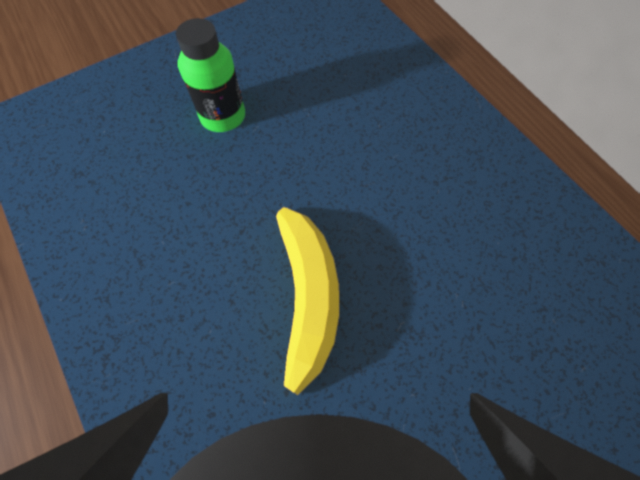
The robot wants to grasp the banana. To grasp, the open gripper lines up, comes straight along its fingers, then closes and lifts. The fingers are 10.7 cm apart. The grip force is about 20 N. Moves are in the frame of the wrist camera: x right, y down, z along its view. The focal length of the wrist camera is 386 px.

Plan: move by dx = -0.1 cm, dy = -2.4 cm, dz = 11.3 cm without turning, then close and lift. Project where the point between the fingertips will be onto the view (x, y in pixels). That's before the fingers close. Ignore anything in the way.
[317, 291]

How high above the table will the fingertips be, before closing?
3.3 cm

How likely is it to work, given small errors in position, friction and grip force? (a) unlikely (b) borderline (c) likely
a
